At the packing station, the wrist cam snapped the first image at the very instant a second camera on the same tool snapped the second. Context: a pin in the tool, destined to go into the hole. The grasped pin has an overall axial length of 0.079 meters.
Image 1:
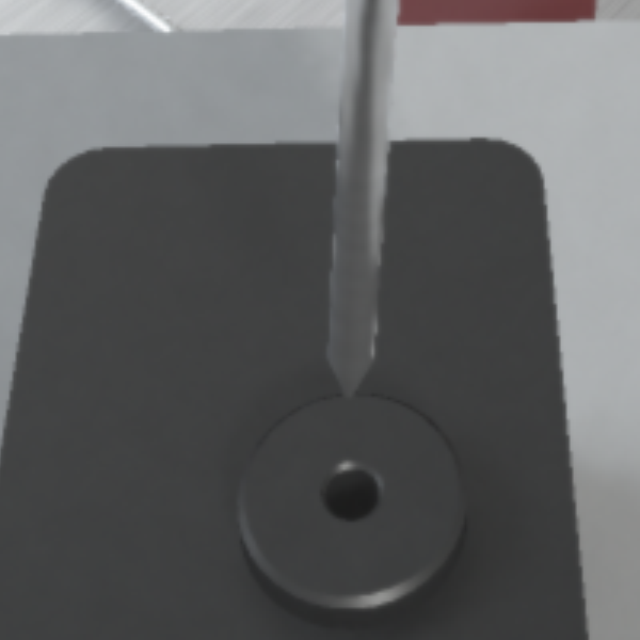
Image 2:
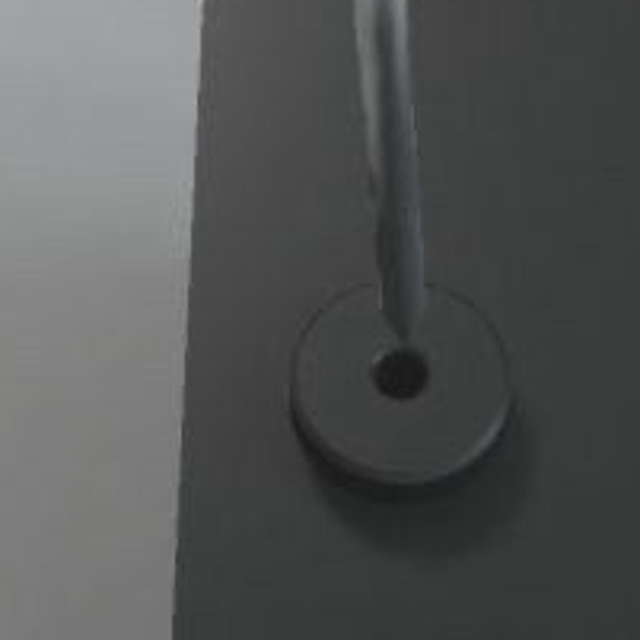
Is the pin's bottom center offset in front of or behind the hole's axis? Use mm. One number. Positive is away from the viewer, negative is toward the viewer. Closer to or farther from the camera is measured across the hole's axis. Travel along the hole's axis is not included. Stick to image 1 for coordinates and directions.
1.9
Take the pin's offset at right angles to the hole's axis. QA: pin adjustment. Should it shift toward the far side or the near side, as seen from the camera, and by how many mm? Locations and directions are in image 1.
Near side, 1.9 mm
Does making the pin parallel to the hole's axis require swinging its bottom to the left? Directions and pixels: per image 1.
no
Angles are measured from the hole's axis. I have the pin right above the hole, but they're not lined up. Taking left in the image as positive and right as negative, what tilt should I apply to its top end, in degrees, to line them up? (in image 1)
3°
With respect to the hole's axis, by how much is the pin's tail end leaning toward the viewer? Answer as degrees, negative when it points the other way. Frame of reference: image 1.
0
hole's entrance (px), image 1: (352, 491)
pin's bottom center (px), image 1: (348, 395)
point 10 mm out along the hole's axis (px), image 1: (347, 382)
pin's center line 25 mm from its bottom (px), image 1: (367, 62)
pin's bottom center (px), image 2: (405, 343)
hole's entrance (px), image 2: (400, 372)
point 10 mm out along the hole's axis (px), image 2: (403, 263)
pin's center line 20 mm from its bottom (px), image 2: (386, 91)
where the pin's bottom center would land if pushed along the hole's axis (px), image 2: (403, 405)
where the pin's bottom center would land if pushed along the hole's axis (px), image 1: (351, 457)
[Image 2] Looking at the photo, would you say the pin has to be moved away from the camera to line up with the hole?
Yes
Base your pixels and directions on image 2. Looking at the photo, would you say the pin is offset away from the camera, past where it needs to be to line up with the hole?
No
